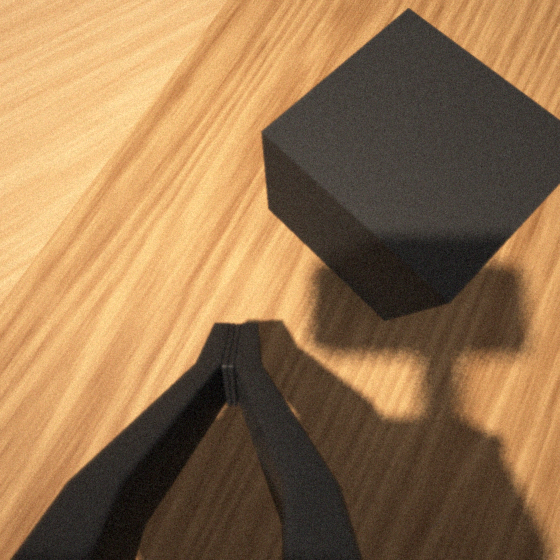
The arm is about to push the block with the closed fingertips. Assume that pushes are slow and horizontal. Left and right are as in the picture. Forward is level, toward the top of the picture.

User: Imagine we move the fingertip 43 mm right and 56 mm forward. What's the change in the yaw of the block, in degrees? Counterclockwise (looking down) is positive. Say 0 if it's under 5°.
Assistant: -18
